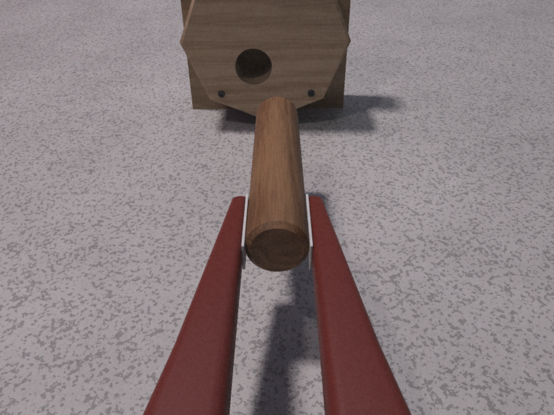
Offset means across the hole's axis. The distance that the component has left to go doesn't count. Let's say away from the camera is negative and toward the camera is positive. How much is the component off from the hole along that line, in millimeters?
+2 mm
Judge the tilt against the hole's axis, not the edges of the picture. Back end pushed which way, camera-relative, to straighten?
Away from the camera.
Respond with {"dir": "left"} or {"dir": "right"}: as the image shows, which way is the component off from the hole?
{"dir": "right"}
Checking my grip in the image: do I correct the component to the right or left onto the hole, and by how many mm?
Left, 13 mm
